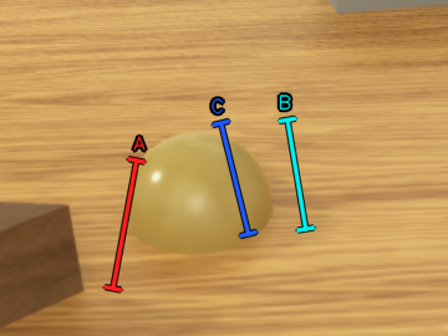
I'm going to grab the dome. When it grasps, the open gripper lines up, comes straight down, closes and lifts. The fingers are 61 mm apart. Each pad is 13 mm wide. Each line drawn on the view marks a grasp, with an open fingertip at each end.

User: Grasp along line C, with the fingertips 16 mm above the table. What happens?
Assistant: It slips out of the fingers as they lift.
